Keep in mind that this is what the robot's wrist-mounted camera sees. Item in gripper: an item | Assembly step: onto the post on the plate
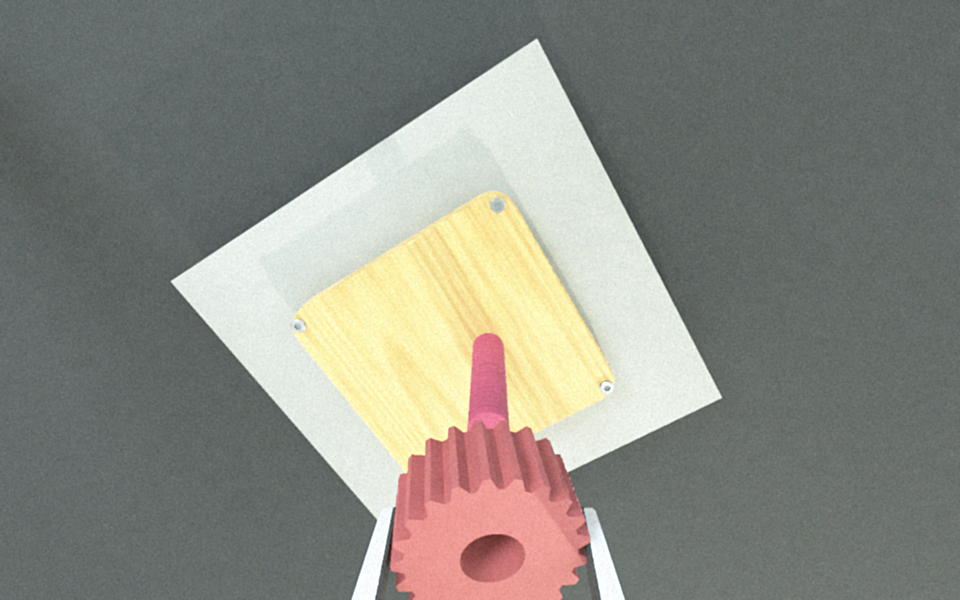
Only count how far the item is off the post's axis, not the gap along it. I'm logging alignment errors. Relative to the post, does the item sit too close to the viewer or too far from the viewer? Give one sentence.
It sits too close to the viewer.

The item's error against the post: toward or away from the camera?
Toward

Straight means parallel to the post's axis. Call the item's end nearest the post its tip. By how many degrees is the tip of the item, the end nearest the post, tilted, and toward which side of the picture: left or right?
7° to the left

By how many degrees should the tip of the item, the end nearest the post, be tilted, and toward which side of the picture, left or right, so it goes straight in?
7° to the right

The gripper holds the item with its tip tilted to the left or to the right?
The tip is tilted to the left.

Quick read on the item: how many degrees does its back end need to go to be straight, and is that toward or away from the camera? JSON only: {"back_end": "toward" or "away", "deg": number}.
{"back_end": "toward", "deg": 2}

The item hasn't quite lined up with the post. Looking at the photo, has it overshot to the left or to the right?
It has overshot to the left.
